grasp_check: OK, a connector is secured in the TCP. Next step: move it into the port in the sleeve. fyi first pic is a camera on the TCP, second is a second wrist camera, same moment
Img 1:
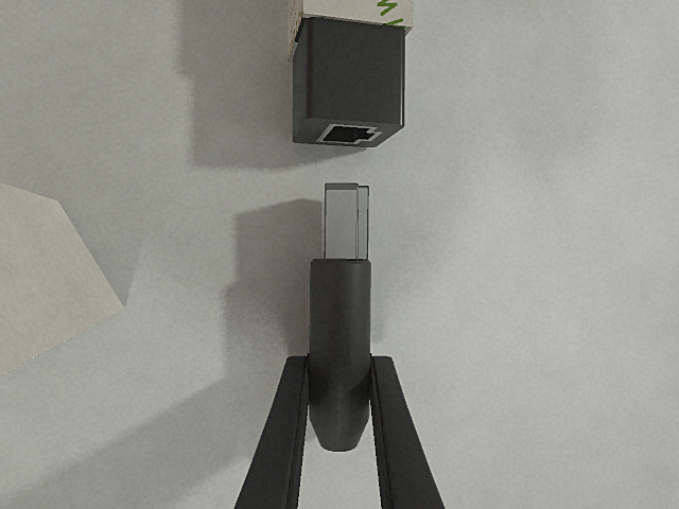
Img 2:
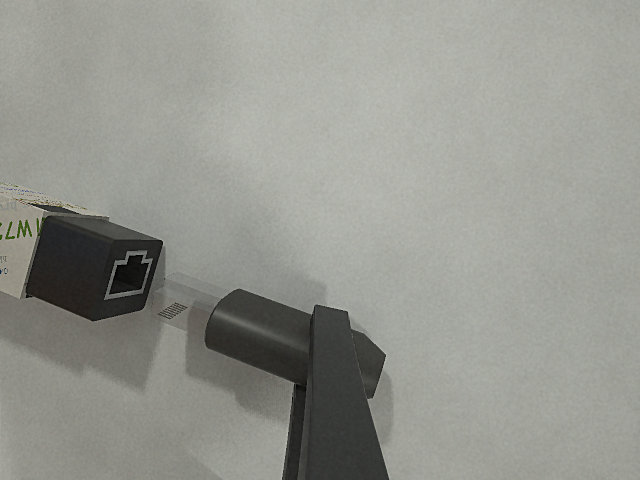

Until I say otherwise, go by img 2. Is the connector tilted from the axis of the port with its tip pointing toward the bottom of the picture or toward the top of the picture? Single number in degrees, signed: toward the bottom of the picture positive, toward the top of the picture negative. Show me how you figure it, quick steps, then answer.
Tip at (166, 295)
50 mm back along its center line: (368, 371)
If it were straight, that would be at (367, 373)
The difference has a component of 1.5 px toward the top of the picture
At about 4.82 px/mm, that's 1.5 / 4.82 = 0.3 mm
Its rear end leans asin(0.3 / 50) = 0° that way
=> 0
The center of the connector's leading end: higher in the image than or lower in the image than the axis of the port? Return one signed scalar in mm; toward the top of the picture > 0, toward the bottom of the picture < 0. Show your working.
Tip at (166, 295), port at (129, 277)
Gap along the axis ≈ 10.7 mm
Pushed straight in, it lands at (128, 280)
Its miss has a component of 3.0 px toward the bottom of the picture
Scale that way ≈ 4.27 px/mm
Offset = 3.0 / 4.27 = 0.7 mm
=> -0.7
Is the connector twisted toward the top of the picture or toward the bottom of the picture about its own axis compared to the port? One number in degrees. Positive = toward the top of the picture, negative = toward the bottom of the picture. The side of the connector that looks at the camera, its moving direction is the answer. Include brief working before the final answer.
Across its tip, its midline runs from (163, 311) to (169, 278)
Matched to the port, that would run from (161, 312) to (171, 277)
So it's rolled about 14° toward the bottom of the picture
=> -14
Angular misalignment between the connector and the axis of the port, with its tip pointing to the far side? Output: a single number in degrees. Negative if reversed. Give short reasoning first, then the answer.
If it were straight, the connector would be seen about 62° from end-on
It's seen about 63° from end-on
Its rear end leans 63 - 62 = 1° to the far side, so its tip points to the near side
=> -1
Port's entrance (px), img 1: (344, 134)
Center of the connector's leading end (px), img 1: (341, 186)
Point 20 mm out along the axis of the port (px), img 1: (344, 231)
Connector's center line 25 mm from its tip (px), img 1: (340, 307)
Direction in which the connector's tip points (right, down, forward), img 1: [0.01, -1.00, -0.02]
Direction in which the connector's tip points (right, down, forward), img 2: [-0.93, -0.30, 0.19]
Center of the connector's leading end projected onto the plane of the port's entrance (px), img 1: (341, 134)
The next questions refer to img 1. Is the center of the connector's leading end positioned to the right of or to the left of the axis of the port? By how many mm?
Left, 0.6 mm
